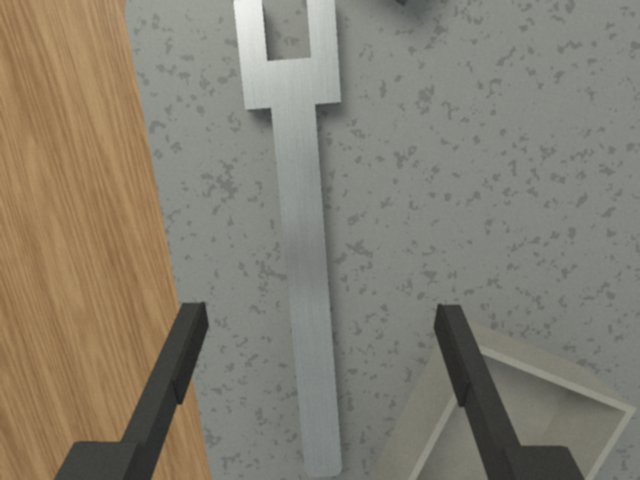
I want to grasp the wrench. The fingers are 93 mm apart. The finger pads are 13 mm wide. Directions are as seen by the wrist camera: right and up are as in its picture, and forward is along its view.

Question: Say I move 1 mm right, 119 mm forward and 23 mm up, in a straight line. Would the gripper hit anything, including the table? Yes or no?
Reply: Yes

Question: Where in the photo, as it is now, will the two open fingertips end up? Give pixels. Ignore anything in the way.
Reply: [254, 250] and [389, 251]

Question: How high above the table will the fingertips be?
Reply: -23 mm
